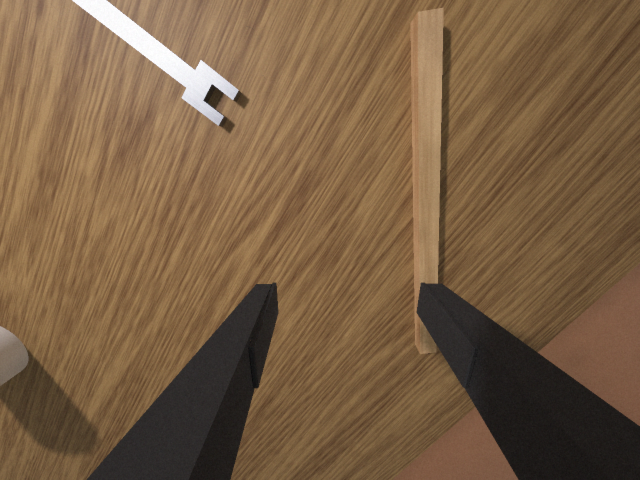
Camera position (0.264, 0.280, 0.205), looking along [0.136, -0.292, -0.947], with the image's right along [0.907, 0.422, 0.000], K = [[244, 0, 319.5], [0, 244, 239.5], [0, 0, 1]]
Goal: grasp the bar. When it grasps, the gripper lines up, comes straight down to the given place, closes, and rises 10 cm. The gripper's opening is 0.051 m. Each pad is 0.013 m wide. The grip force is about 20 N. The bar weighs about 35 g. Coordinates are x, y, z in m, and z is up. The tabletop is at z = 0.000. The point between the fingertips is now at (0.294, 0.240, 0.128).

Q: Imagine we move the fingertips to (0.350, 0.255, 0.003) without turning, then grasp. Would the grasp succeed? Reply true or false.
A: false

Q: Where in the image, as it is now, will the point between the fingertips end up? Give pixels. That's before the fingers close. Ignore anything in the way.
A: (397, 228)

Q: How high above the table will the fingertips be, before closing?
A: 0.003 m
